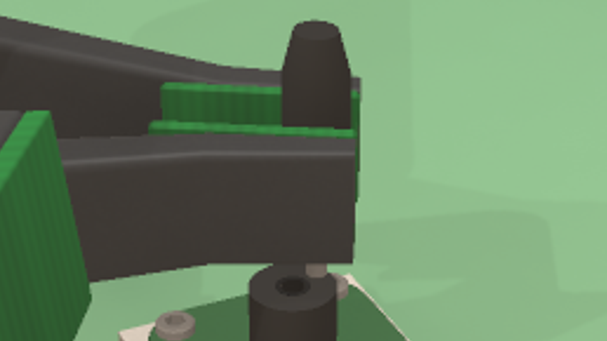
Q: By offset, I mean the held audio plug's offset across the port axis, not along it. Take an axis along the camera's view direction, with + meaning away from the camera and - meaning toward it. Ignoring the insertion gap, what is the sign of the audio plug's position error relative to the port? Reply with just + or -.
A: +

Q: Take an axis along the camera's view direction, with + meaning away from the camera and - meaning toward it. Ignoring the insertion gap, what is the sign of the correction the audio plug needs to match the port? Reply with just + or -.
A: -

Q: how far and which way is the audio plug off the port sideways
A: 3.7 mm right

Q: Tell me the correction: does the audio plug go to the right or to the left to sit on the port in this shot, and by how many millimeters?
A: To the left, 3.7 millimeters
